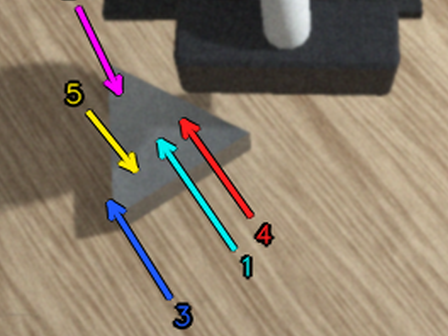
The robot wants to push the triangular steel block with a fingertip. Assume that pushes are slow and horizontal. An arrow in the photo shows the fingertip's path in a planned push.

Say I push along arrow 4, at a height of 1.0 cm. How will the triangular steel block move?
It slides, and turns counterclockwise by about 40° (seen from above).
